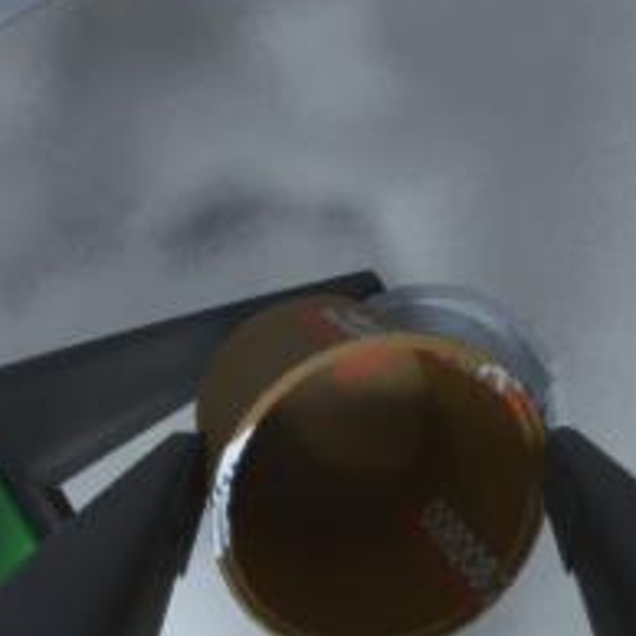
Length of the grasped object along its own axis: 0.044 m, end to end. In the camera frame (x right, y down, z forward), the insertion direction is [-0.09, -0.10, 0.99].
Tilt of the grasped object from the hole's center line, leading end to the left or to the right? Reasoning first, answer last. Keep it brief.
Leading end at (316,416)
30 mm back along its center line: (362,474)
If it were straight, that would be at (319,424)
The difference has a component of 43.3 px to the right
At about 6.4 px/mm, that's 43.3 / 6.4 = 6.8 mm
Its back end leans asin(6.8 / 30) = 13° that way, so its leading end points to the left
Final answer: Left
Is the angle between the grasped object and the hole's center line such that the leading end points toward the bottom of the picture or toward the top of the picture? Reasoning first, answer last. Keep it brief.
Leading end at (316,416)
30 mm back along its center line: (362,474)
If it were straight, that would be at (319,424)
The difference has a component of 51.4 px toward the bottom of the picture
At about 6.39 px/mm, that's 51.4 / 6.39 = 8.0 mm
Its back end leans asin(8.0 / 30) = 15° that way, so its leading end points toward the top of the picture
Final answer: Up
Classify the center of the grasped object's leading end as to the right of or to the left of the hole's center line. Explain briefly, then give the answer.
Leading end at (316,416), hole at (433,424)
Gap along the axis ≈ 8.2 mm
Pushed straight in, it lands at (315,414)
Its miss has a component of 117.9 px to the left
Scale that way ≈ 5.08 px/mm
Offset = 117.9 / 5.08 = 23.2 mm
Final answer: Left
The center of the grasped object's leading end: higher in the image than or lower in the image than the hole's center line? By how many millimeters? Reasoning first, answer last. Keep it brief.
Leading end at (316,416), hole at (433,424)
Gap along the axis ≈ 8.2 mm
Pushed straight in, it lands at (315,414)
Its miss has a component of 11.0 px toward the top of the picture
Scale that way ≈ 5.09 px/mm
Offset = 11.0 / 5.09 = 2.2 mm
Final answer: 2.2 mm higher
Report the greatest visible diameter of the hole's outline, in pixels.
253
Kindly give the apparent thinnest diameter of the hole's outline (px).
248
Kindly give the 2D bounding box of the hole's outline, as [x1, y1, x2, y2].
[306, 298, 555, 549]
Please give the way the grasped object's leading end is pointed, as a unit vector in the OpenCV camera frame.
[-0.31, -0.36, 0.88]
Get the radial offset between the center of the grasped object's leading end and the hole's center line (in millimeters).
23.3
